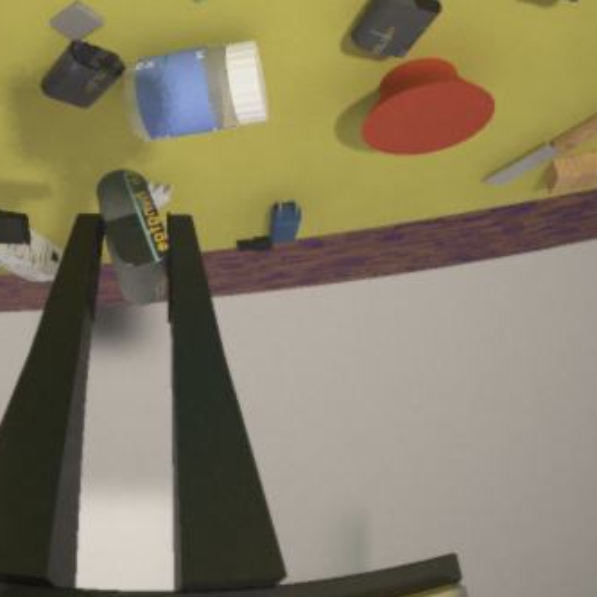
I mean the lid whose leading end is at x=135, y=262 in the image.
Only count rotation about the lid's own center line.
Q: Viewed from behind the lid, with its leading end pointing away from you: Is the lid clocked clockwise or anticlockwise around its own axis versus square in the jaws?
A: Anticlockwise
